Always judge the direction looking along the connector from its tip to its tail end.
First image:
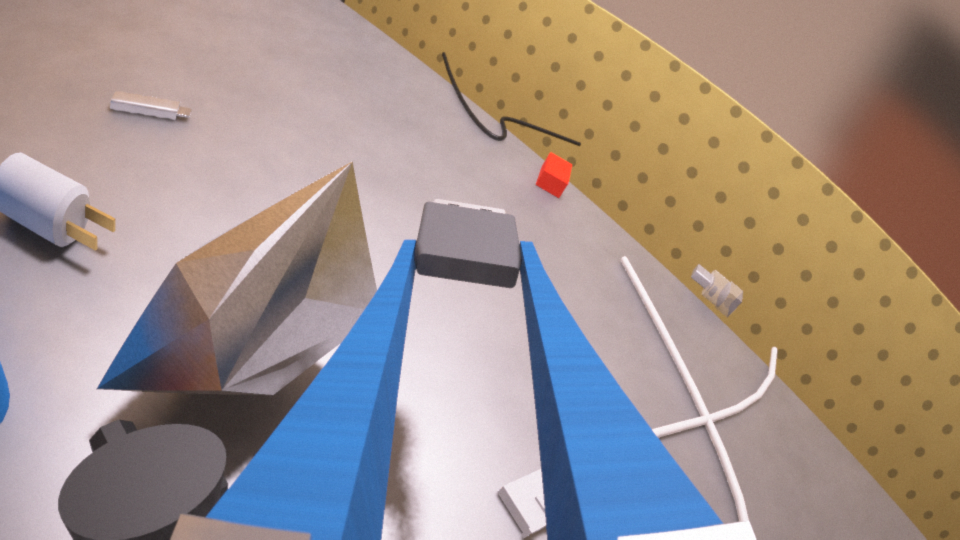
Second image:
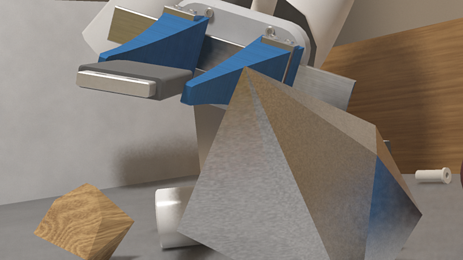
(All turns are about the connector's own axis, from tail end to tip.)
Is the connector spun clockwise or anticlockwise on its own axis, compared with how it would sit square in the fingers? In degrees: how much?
9 degrees anticlockwise

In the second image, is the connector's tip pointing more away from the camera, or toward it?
Toward

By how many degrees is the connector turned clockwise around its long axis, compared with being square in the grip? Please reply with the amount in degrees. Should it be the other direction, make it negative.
-9
